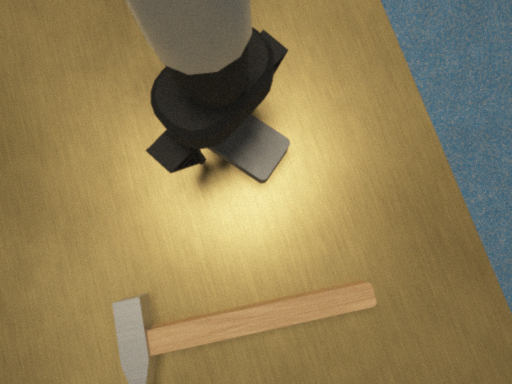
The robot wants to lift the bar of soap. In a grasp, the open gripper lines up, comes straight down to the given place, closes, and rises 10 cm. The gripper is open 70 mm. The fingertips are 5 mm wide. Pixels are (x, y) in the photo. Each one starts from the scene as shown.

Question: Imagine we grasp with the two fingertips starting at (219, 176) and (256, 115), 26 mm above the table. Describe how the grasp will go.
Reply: The fingers miss it, and close on air.

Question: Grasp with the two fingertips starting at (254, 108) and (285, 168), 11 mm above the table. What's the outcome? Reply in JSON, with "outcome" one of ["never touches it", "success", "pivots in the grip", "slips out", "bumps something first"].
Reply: {"outcome": "slips out"}

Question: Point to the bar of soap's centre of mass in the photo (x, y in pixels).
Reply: (246, 143)

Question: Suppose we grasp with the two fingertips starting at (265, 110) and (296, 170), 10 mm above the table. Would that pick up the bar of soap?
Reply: No

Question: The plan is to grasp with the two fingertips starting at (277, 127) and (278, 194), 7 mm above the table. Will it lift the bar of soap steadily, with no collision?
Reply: No.

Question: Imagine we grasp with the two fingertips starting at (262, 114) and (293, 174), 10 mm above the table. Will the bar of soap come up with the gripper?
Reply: No

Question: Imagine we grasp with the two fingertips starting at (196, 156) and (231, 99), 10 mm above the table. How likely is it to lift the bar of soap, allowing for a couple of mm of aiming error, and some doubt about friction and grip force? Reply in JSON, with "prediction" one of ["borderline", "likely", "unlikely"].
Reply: {"prediction": "borderline"}
